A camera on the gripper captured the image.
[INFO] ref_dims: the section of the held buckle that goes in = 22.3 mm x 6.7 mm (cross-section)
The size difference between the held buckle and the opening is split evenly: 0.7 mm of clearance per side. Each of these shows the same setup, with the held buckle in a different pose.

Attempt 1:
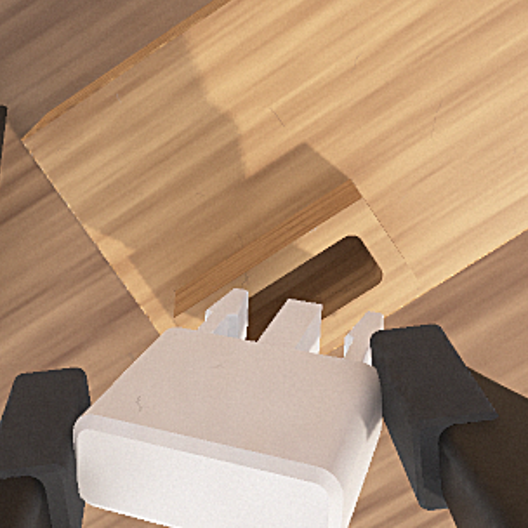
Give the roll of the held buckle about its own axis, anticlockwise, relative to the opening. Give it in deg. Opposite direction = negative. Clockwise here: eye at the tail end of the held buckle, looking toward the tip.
-36
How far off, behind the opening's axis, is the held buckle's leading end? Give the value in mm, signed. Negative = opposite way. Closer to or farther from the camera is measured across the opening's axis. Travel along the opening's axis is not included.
+1.8
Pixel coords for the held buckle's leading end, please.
[304, 324]
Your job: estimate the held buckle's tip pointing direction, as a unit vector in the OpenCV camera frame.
[0.36, -0.17, 0.92]

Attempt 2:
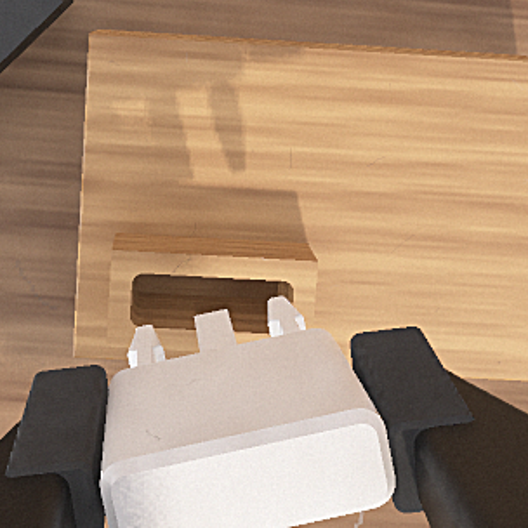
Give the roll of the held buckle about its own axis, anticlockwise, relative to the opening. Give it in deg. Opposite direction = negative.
+15
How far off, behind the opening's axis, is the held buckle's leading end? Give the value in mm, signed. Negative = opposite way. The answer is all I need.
0.0
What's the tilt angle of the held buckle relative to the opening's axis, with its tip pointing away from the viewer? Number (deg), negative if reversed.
0
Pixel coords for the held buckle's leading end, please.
[215, 335]
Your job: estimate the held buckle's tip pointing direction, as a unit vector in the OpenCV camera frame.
[-0.05, -0.10, 0.99]

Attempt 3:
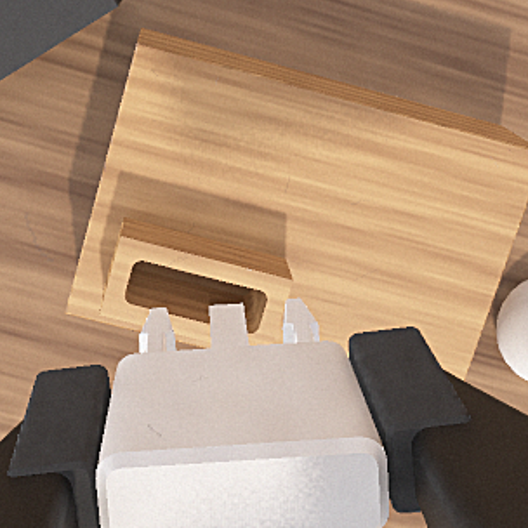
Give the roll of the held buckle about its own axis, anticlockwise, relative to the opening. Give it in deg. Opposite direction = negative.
+20
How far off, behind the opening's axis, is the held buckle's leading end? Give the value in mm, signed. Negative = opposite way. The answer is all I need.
-9.5
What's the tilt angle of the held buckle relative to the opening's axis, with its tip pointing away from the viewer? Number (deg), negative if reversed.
+2
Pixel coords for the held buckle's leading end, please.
[227, 327]
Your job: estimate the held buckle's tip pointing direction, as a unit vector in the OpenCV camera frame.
[0.01, -0.15, 0.99]

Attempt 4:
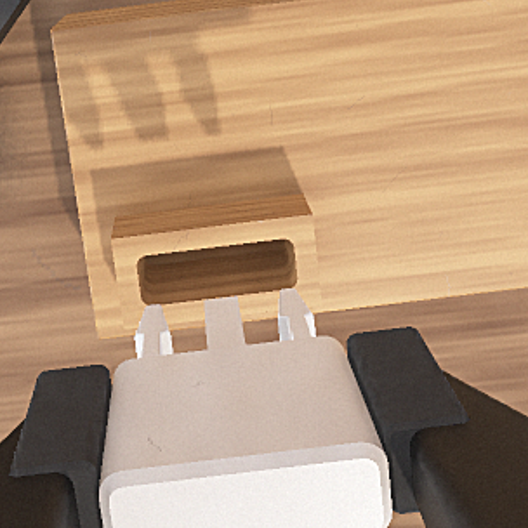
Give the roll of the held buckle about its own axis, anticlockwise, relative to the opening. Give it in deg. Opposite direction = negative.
0
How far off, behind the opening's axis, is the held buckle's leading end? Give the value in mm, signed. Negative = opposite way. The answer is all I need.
0.0
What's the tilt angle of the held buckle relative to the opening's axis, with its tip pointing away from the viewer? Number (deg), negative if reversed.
0
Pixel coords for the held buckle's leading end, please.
[223, 320]
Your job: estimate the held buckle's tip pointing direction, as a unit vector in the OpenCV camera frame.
[-0.01, -0.20, 0.98]

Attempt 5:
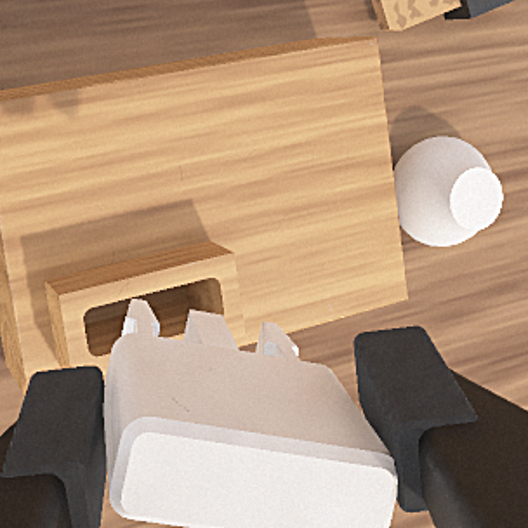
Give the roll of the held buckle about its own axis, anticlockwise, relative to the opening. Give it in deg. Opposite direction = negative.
-20
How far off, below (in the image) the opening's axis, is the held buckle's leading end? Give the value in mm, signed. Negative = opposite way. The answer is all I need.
-5.5
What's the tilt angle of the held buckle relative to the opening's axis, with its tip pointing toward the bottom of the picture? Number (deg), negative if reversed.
-3
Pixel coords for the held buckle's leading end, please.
[200, 335]
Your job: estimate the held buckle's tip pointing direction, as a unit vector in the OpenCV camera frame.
[-0.11, -0.11, 0.99]

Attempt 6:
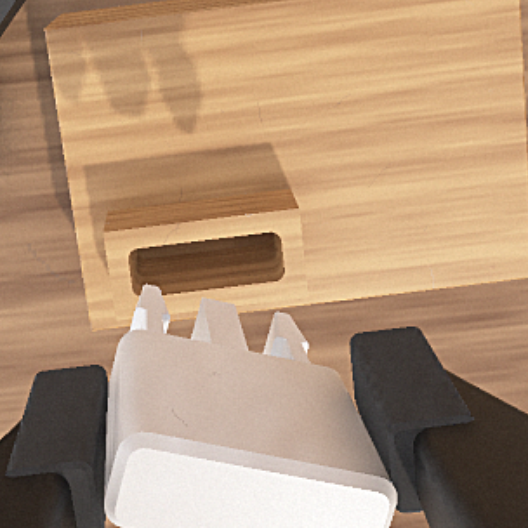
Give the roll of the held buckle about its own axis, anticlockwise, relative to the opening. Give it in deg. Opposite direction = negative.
-21
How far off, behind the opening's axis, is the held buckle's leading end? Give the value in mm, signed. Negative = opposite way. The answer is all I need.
0.0
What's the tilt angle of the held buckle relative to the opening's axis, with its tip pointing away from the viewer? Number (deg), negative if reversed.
0
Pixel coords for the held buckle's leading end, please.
[211, 322]
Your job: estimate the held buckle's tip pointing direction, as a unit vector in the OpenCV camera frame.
[-0.06, -0.19, 0.98]

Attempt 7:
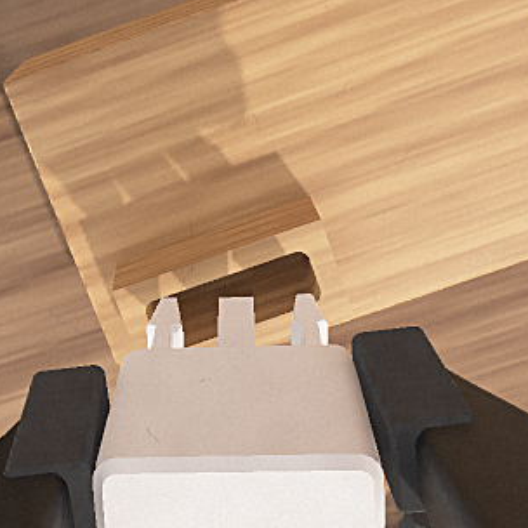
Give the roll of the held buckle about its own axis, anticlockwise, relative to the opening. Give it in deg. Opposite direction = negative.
-17
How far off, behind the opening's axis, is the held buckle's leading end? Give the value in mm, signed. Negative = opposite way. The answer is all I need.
+0.1
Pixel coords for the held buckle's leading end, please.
[237, 319]
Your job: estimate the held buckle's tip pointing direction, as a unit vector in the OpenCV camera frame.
[0.05, -0.20, 0.98]

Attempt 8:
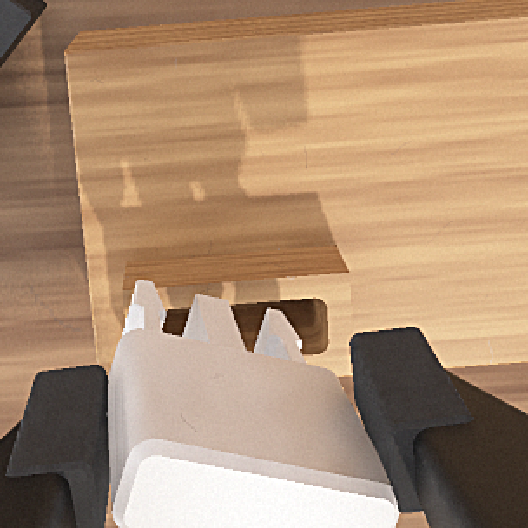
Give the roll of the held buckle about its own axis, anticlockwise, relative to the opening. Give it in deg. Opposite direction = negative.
-20
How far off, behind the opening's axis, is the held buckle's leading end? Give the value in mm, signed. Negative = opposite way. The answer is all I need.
-3.1
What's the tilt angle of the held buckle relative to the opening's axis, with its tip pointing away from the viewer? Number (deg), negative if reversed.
-2
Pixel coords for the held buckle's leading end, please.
[204, 318]
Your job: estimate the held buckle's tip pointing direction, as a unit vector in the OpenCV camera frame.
[-0.11, -0.22, 0.97]
